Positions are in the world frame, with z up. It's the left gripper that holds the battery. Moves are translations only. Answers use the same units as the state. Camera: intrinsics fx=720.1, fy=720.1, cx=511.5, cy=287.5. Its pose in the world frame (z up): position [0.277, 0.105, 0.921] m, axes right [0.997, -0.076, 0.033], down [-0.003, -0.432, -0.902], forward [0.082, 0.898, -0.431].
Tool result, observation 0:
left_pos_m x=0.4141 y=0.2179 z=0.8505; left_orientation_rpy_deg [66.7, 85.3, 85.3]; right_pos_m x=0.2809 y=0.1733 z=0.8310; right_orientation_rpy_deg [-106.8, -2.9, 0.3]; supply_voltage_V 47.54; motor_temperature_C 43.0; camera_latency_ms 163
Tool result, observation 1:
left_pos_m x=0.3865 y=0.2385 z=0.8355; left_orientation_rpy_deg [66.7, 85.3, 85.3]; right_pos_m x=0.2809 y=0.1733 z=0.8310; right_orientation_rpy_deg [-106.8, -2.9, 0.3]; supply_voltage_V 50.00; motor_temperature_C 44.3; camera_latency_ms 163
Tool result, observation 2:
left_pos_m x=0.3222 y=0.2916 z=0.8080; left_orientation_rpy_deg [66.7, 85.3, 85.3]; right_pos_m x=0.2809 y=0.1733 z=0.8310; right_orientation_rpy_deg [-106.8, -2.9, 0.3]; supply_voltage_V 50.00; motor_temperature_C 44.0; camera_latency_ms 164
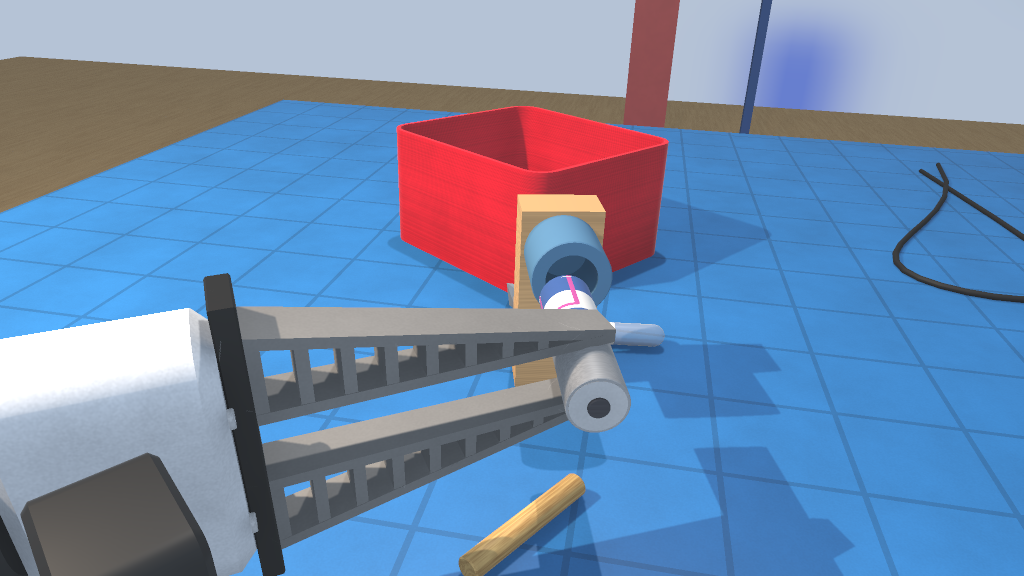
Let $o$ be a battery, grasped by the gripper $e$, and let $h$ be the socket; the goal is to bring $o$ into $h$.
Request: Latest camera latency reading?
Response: 164 ms
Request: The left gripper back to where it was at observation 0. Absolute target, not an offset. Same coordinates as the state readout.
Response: x=0.4141 y=0.2179 z=0.8505
